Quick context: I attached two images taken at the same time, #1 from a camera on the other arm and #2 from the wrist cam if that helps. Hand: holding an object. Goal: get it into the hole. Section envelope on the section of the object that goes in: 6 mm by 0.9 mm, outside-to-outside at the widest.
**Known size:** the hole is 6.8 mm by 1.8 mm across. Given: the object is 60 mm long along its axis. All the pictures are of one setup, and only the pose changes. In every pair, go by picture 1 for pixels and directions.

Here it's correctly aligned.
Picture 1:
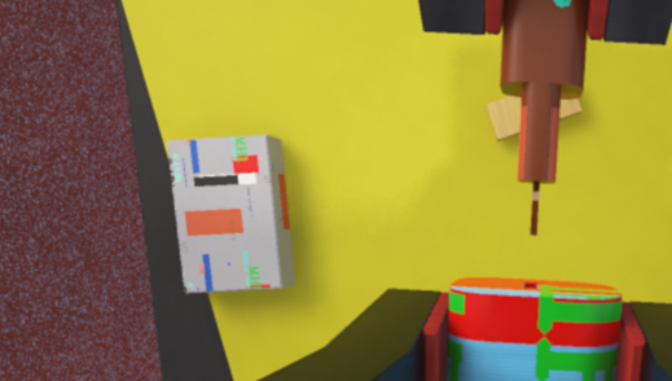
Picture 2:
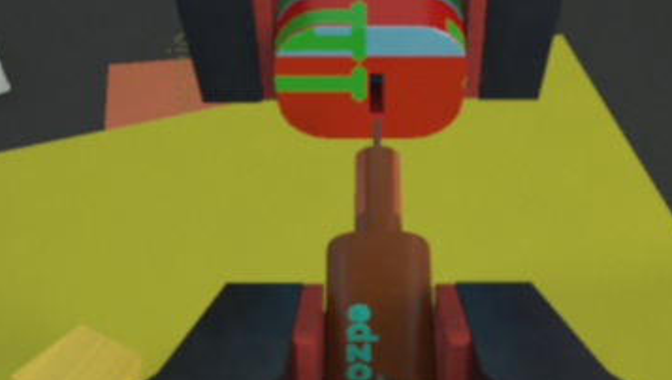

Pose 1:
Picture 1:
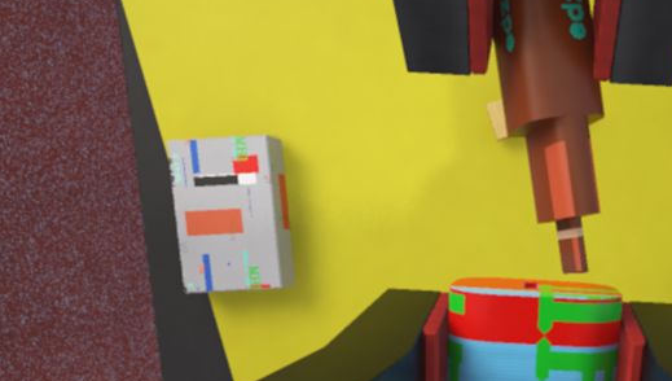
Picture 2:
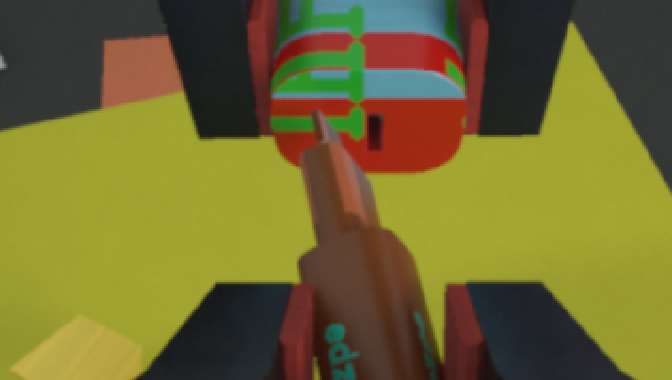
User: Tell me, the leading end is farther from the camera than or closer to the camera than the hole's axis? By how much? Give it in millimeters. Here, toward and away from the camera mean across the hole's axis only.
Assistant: closer, 4.6 mm

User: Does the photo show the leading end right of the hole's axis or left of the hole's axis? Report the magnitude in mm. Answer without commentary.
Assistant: right, 6.1 mm
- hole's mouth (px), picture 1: [530, 285]
